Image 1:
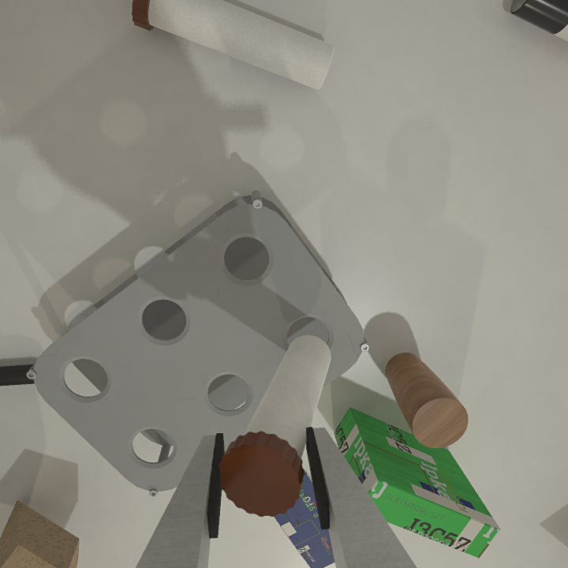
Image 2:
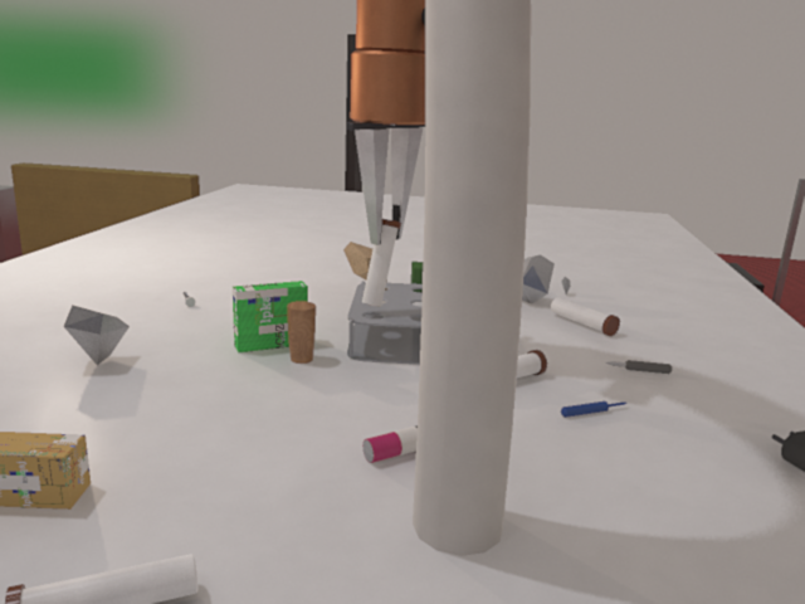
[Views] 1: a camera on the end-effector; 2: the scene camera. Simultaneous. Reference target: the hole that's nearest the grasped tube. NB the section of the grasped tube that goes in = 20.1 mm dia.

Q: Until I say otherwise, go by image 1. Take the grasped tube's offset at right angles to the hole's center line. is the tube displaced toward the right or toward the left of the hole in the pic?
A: toward the left
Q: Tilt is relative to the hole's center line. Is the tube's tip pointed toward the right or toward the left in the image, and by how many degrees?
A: Toward the right, 16°
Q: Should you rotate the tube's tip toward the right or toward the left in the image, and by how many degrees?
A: Toward the left, 16°
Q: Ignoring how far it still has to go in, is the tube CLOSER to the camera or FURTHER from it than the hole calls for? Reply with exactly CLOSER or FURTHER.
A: FURTHER
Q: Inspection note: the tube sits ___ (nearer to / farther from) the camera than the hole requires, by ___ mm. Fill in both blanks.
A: Farther from, 3.6 mm
